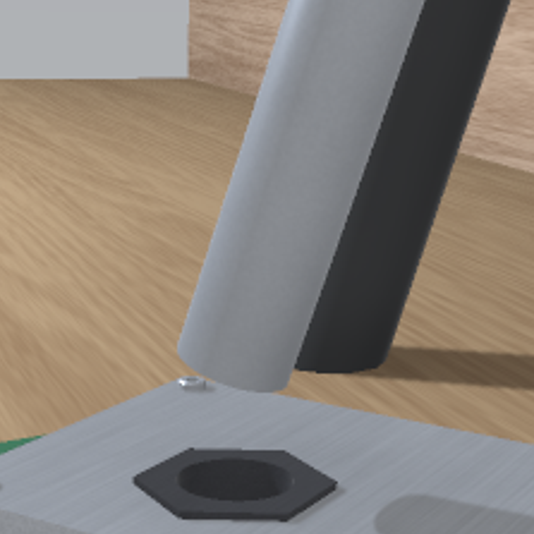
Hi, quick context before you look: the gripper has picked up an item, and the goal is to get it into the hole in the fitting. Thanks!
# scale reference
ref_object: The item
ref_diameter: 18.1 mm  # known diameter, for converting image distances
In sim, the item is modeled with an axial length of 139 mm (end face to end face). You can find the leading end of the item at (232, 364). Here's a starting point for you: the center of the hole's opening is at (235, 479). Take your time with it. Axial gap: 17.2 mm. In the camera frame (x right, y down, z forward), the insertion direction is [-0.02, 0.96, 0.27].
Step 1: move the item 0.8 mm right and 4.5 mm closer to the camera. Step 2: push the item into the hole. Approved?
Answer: No. Swing the item's tail end 16° left and 6° farther from the camera, pivoting on its lower end. Then make that move, and guide it straight in.
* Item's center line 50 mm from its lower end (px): (337, 54)
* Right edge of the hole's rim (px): (294, 480)
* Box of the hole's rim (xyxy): [176, 458, 294, 501]
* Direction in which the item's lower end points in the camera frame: [-0.31, 0.89, 0.35]
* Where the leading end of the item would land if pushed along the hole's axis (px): (230, 468)
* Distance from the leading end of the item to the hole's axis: 4.5 mm
